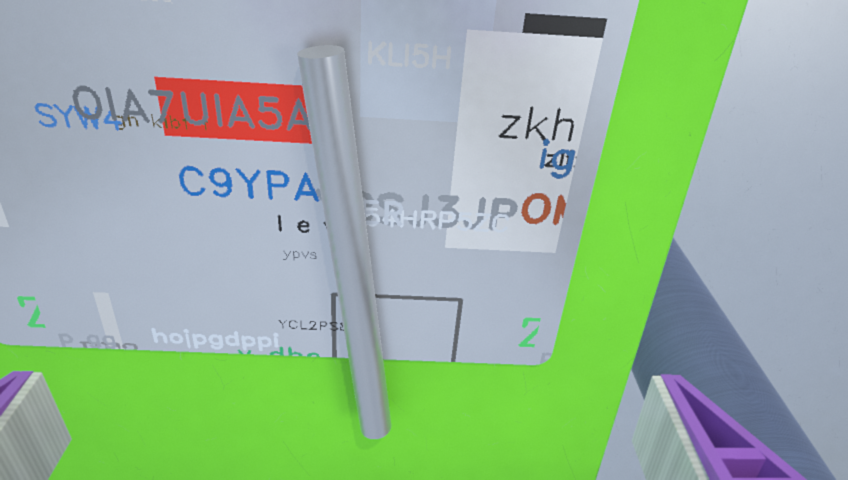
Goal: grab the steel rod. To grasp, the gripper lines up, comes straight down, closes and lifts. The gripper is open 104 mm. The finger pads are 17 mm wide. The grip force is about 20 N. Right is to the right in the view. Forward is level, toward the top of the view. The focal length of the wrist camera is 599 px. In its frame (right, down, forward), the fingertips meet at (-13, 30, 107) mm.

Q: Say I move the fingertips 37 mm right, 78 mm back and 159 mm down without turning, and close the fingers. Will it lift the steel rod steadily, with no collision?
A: No.

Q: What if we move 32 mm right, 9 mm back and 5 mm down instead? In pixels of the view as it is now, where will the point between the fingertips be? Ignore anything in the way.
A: (520, 417)

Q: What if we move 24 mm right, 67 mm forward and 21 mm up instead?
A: (554, 69)

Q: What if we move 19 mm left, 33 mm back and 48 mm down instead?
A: (306, 354)
